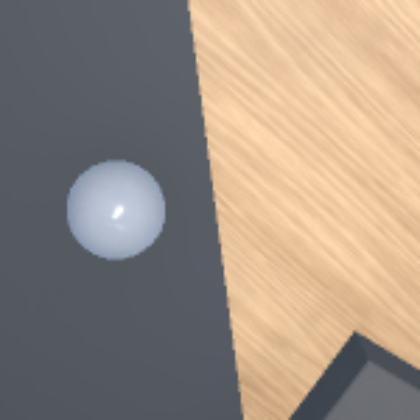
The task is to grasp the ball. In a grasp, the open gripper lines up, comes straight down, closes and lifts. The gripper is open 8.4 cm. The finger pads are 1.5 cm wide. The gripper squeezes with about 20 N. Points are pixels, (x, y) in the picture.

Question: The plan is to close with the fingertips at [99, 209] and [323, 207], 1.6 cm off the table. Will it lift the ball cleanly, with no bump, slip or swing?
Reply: No.
